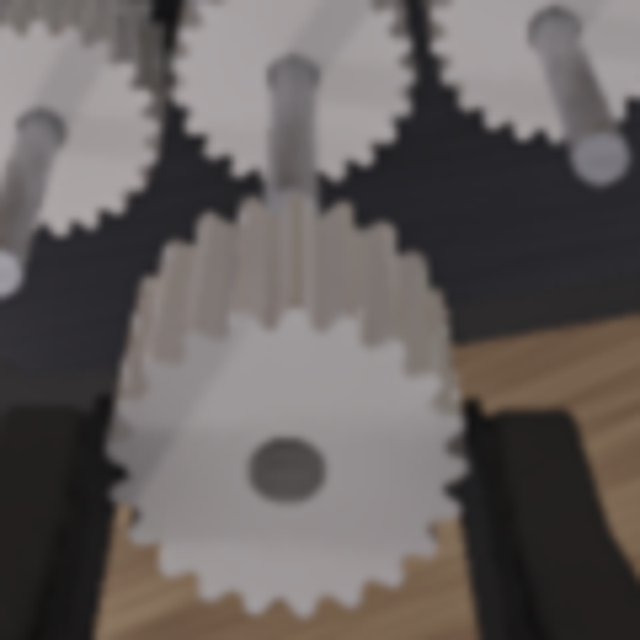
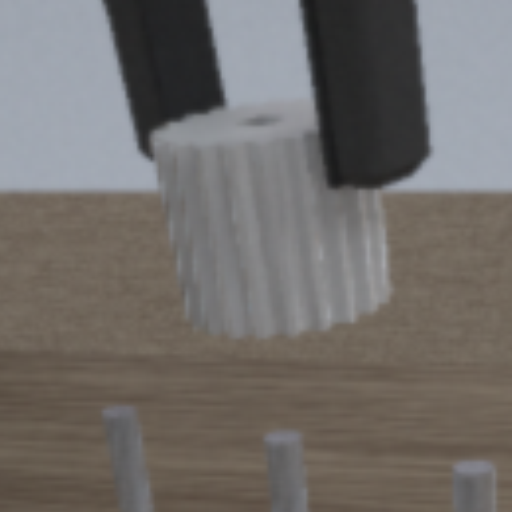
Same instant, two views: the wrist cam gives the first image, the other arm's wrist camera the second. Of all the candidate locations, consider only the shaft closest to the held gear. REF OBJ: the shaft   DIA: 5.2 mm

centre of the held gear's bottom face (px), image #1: (290,339)
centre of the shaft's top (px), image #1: (291,214)
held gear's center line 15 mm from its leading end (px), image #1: (288,426)
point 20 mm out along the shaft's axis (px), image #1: (290,323)
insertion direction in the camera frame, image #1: [0.01, -0.59, 0.80]
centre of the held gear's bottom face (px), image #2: (289,303)
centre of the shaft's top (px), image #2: (282,437)
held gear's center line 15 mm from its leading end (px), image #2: (270,180)
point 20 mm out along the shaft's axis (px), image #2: (267,285)
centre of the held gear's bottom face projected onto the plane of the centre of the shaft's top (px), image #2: (300,430)
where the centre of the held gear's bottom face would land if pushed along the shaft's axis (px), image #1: (291,245)
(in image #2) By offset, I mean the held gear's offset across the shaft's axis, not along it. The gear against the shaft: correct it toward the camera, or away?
toward the camera
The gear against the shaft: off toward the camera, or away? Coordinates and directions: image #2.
away
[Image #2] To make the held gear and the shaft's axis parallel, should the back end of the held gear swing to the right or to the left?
right
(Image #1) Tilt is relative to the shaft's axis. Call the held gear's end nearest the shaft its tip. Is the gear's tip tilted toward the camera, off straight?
No.
